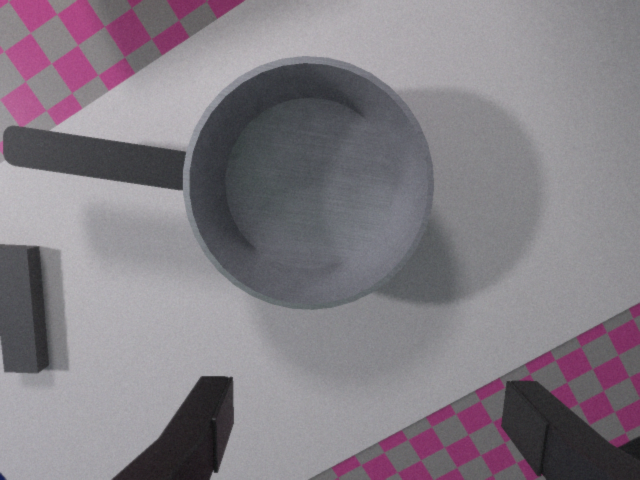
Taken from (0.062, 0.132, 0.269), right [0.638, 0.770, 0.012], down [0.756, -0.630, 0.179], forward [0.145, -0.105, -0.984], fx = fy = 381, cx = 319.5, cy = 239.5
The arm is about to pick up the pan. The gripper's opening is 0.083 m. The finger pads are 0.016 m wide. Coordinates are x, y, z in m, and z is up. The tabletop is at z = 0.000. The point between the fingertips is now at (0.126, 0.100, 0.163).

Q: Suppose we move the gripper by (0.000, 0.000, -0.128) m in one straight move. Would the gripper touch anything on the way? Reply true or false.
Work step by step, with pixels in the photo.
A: Path of the gripper's tip: (369, 401) to (341, 281)
Height above the table: 0.163 m to 0.034 m
After 0.109 m, a finger hits the pan at (272, 302).
Answer: true

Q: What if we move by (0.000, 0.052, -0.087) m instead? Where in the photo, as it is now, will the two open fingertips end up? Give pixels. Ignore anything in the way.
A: (345, 240) and (504, 243)

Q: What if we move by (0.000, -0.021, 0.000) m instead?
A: (183, 439) and (448, 442)

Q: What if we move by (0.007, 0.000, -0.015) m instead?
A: (256, 387) and (493, 391)

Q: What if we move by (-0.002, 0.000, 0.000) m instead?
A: (228, 394) and (498, 398)
